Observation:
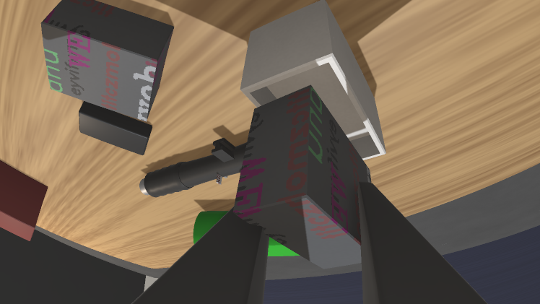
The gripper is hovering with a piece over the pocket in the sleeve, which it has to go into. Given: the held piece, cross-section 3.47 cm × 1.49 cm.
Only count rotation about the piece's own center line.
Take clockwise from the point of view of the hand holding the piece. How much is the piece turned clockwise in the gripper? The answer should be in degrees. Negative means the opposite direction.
-29
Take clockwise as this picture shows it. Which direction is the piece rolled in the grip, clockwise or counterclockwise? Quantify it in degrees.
29° counterclockwise
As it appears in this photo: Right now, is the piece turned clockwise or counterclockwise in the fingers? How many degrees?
29° counterclockwise
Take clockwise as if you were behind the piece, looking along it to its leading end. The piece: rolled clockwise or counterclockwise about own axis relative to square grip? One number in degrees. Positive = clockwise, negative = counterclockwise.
-29
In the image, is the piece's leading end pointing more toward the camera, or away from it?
Away
